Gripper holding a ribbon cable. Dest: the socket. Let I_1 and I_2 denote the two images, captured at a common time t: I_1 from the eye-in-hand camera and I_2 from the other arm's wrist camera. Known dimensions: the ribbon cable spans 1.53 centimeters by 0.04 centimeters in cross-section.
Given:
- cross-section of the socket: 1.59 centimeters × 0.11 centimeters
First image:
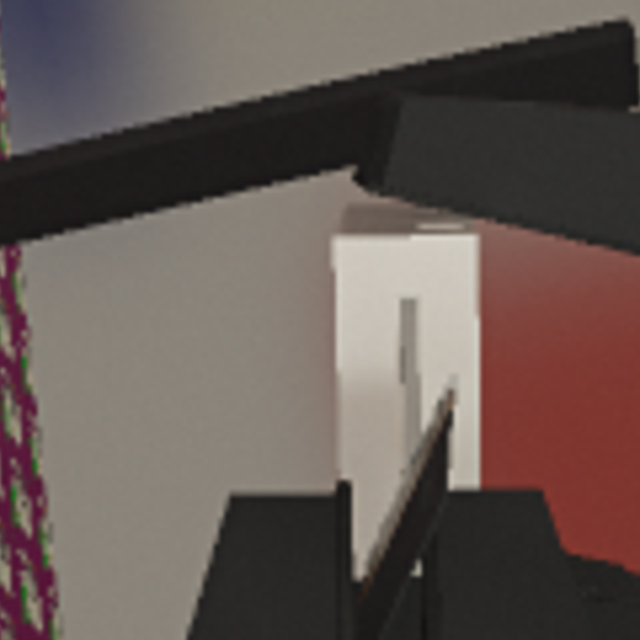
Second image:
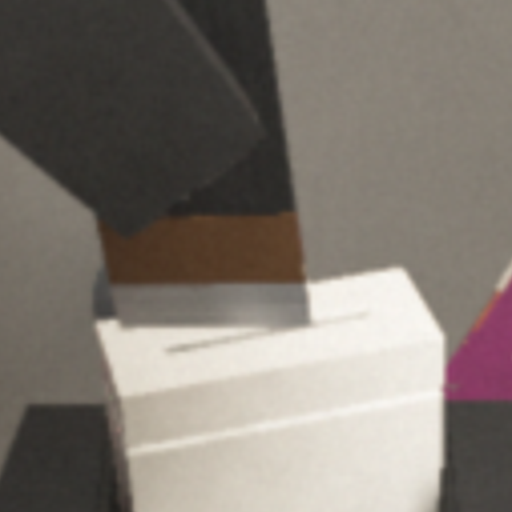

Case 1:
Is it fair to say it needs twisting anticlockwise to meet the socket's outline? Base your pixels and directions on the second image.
Yes
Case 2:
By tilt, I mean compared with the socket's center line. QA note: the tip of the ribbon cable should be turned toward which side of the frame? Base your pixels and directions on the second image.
Left
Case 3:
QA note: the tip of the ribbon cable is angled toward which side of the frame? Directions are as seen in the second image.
Right
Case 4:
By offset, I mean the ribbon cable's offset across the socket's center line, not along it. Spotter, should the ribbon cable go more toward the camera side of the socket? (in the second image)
No
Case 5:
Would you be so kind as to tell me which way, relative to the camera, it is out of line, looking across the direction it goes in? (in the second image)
Toward the camera
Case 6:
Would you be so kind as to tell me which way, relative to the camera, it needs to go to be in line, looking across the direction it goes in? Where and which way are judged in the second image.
Away from the camera
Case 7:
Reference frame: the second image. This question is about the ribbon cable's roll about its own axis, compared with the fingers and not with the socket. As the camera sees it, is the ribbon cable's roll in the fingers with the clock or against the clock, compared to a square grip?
with the clock
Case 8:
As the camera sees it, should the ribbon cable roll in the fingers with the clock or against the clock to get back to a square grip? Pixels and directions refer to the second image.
against the clock
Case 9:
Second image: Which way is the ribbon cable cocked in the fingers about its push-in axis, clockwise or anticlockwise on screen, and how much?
clockwise, 25°
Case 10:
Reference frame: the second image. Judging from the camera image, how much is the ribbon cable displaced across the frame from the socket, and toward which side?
4.0 mm toward the left
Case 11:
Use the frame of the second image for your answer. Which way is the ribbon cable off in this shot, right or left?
It's off to the left.
